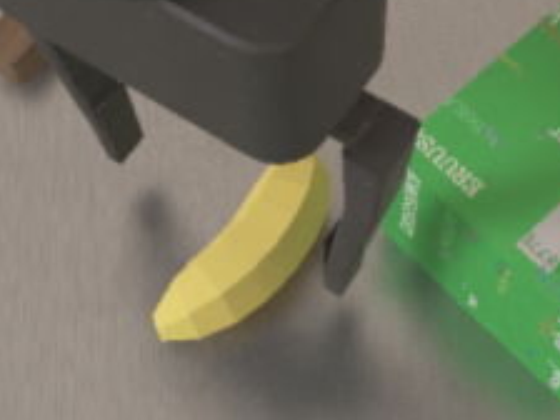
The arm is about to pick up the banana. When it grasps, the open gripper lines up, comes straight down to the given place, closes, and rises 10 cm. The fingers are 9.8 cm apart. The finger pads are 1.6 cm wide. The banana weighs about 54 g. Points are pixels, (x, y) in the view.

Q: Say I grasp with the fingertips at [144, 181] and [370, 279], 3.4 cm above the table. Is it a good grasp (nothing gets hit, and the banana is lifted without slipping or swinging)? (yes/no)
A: no
